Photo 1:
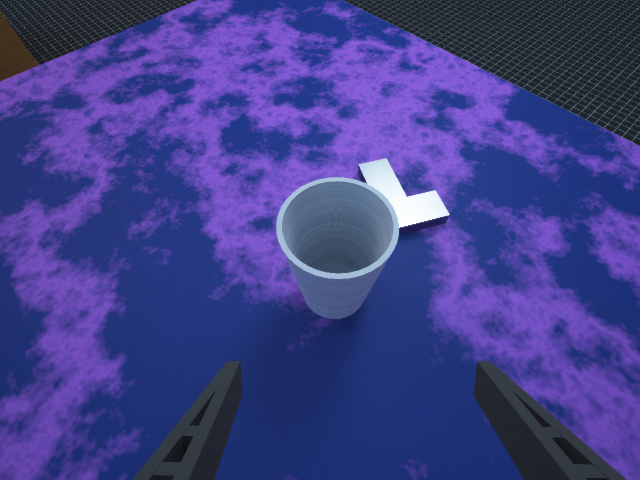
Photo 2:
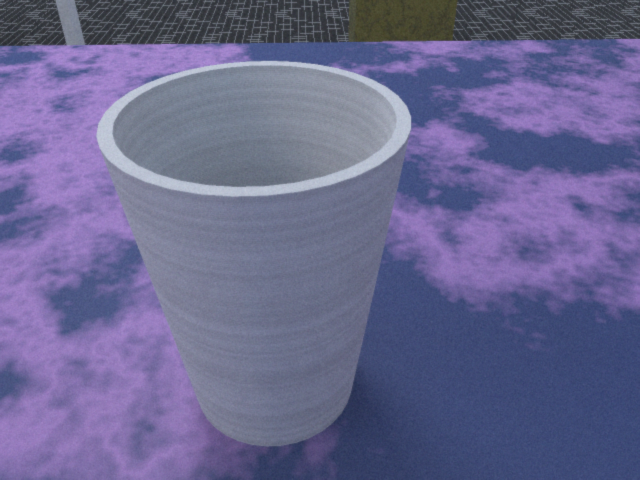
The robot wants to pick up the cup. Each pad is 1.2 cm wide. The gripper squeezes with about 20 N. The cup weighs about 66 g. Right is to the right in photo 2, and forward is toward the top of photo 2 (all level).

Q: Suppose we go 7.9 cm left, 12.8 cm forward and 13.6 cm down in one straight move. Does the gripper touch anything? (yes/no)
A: yes
